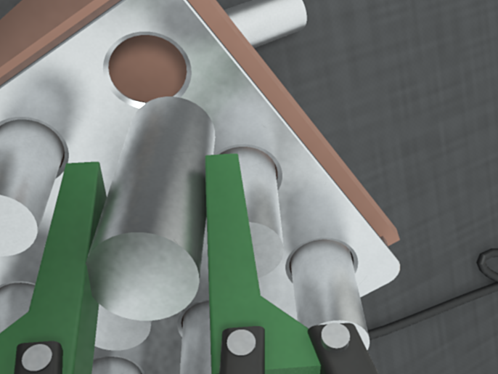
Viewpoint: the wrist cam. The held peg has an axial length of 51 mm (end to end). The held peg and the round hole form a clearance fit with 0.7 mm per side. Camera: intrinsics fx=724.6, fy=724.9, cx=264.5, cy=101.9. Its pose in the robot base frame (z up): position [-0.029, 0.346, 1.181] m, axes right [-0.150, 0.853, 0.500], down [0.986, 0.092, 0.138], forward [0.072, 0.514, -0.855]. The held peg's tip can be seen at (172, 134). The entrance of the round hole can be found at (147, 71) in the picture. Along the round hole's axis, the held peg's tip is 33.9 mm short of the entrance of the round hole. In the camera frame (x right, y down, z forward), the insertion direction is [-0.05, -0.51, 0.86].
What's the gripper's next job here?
Tilt the held peg's rear end 3 degrees right and 2 degrees away from the camera, pivoting on its leading end. Move the held peg 8.8 mm left and 2.3 mm away from the camera. Then slide it straight in.

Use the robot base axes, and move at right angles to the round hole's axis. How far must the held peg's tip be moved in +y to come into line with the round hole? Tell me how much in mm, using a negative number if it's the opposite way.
-7.7

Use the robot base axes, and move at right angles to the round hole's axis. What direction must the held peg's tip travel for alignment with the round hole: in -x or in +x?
+x

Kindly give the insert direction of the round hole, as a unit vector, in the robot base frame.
[-0.43, 0.35, -0.83]

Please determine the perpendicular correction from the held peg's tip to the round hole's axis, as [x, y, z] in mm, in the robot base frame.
[2.0, -7.7, -4.3]

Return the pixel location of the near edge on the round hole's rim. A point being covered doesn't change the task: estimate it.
(152, 36)

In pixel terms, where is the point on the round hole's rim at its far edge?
(142, 104)

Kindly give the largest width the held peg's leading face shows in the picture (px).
86 px

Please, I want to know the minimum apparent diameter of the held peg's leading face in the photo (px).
73 px

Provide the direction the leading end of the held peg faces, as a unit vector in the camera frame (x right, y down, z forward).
[0.00, -0.47, 0.88]

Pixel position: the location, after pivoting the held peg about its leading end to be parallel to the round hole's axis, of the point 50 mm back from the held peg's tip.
(156, 282)

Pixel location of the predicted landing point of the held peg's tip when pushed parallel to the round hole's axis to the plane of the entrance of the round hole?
(179, 69)
